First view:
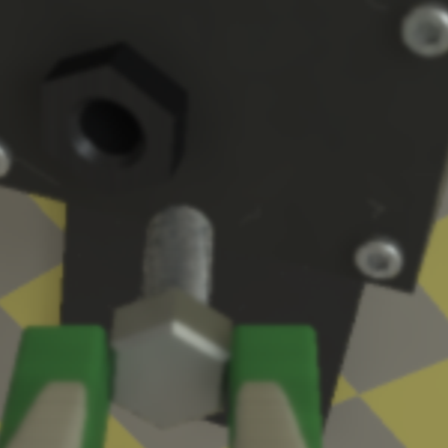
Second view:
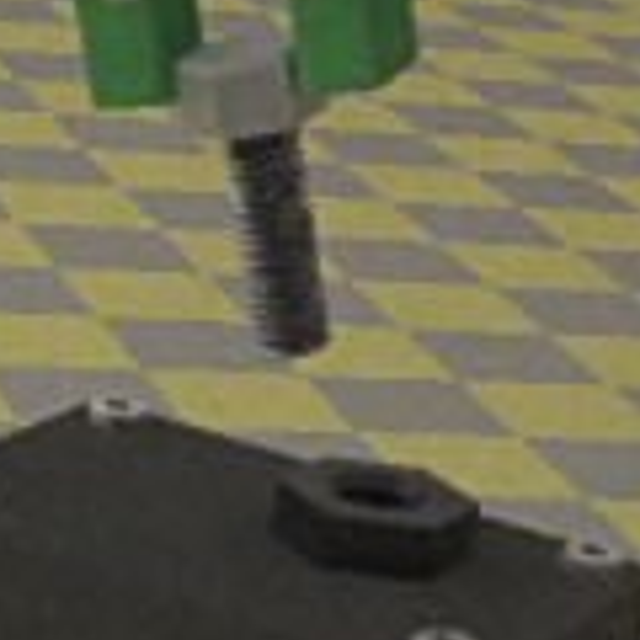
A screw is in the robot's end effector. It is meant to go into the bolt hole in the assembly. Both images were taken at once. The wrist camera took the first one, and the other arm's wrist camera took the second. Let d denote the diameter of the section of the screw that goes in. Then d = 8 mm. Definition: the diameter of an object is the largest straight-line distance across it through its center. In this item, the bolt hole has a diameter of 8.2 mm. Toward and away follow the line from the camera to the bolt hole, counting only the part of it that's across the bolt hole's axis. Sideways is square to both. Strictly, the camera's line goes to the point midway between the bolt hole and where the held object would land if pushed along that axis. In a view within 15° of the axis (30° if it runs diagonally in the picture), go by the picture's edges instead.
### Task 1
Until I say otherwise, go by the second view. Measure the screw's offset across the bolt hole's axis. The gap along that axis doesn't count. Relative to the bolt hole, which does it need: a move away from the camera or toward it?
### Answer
toward
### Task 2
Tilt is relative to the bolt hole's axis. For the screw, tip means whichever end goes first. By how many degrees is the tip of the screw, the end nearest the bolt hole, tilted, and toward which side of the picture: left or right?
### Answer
17° to the right
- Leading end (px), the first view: (180, 233)
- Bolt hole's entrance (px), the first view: (106, 133)
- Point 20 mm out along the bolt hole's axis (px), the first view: (46, 228)
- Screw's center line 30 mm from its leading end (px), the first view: (168, 380)
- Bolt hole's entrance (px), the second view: (379, 490)
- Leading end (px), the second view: (294, 347)
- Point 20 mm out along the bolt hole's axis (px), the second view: (414, 293)
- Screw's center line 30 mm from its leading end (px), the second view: (246, 48)
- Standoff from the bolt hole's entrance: 10.3 mm
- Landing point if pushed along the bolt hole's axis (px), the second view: (278, 445)
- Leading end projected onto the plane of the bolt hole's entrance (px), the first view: (205, 184)
